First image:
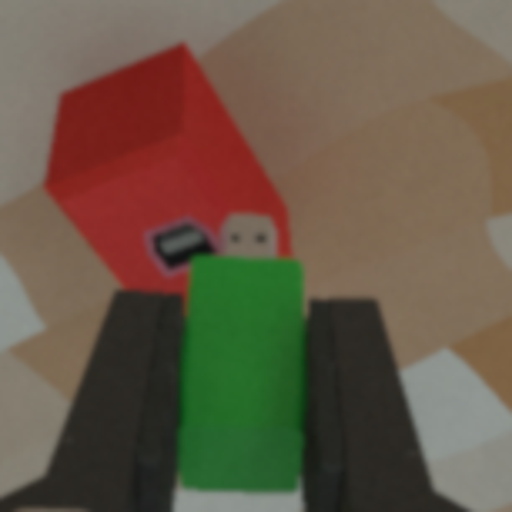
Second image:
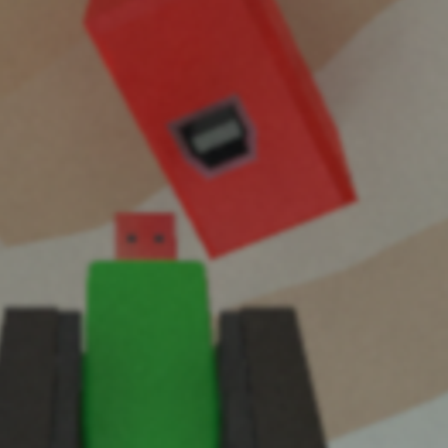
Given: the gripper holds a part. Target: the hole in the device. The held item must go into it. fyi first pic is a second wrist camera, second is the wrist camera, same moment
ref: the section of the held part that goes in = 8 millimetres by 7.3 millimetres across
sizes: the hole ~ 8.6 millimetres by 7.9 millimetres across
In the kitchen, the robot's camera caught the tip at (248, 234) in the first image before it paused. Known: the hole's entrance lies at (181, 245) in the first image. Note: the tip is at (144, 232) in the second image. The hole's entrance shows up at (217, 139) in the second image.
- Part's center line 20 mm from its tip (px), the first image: (244, 329)
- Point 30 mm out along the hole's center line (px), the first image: (178, 405)
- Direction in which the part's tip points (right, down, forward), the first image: [0.02, -0.53, 0.85]
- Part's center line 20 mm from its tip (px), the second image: (147, 340)
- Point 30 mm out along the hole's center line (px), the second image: (223, 258)
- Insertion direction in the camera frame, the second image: [0.06, -0.30, 0.95]
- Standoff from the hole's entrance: 8.2 mm
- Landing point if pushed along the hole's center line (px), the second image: (146, 202)
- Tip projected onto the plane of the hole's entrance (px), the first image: (246, 196)

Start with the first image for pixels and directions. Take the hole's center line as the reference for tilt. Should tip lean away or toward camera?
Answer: toward

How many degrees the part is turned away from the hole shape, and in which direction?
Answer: 27° clockwise

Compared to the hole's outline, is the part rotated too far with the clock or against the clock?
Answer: with

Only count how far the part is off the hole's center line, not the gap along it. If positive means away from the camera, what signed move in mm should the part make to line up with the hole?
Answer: +9.9 mm

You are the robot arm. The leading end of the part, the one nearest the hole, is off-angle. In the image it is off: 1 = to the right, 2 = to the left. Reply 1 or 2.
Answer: 1

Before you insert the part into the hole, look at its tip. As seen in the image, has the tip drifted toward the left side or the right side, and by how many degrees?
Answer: The right side, 3 degrees

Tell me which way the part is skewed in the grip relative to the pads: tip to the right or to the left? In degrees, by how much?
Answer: 0 degrees

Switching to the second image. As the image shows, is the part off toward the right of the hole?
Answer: No

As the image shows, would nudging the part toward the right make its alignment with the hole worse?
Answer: No
